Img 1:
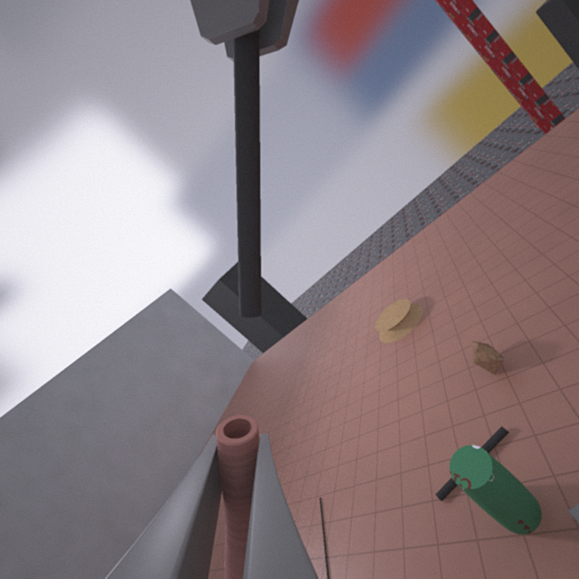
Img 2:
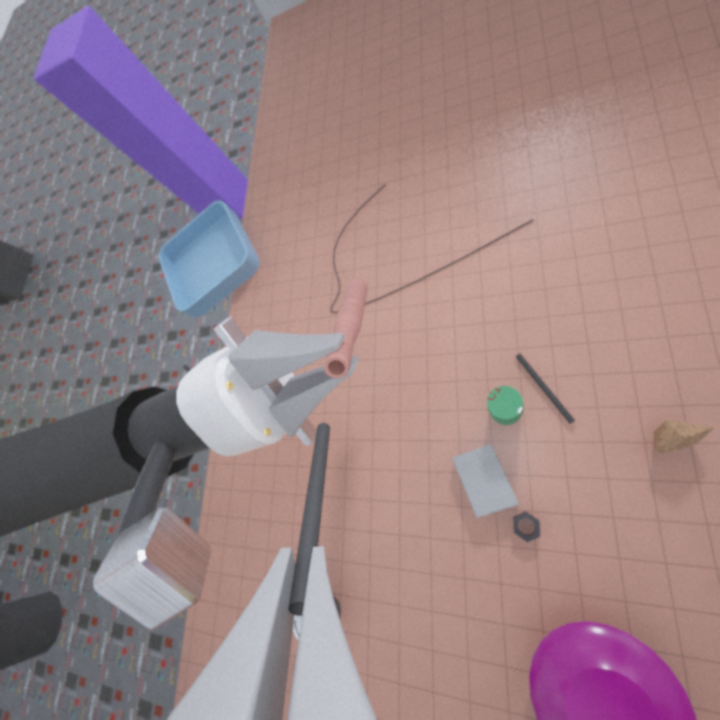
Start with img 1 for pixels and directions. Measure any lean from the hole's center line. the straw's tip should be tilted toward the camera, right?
no
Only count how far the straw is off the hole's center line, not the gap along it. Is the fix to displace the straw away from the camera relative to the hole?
Yes
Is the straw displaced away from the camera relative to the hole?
No
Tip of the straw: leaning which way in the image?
Left
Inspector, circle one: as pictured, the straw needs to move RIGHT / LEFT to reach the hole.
Left
